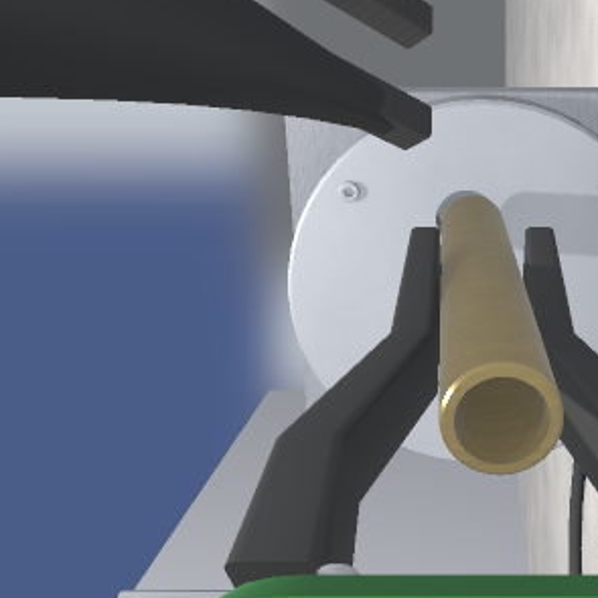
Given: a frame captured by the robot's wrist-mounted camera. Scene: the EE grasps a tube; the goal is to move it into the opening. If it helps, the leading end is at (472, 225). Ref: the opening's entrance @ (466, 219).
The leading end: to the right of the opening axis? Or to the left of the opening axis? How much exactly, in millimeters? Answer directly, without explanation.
right, 2 mm
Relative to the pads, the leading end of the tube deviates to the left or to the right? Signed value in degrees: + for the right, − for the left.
-3
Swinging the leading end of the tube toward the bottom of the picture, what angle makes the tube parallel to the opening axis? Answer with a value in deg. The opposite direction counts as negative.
-1
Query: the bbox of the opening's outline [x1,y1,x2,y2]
[436, 190, 496, 248]
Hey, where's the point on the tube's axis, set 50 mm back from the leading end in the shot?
(481, 284)
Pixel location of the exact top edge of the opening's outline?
(466, 190)
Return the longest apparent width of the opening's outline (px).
61 px
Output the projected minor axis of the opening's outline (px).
59 px
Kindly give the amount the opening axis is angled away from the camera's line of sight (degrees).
14°
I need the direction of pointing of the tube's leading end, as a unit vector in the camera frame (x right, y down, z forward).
[-0.05, -0.28, 0.96]
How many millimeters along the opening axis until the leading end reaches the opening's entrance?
Hard to tell when looking along the axis: about 1 to 23 mm. A side view would settle it.
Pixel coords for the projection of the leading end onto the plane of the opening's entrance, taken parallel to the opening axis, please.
(472, 217)
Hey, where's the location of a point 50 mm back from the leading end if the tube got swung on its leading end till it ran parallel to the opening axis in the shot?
(472, 290)
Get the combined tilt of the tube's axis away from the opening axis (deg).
2°
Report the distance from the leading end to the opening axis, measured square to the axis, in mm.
2 mm
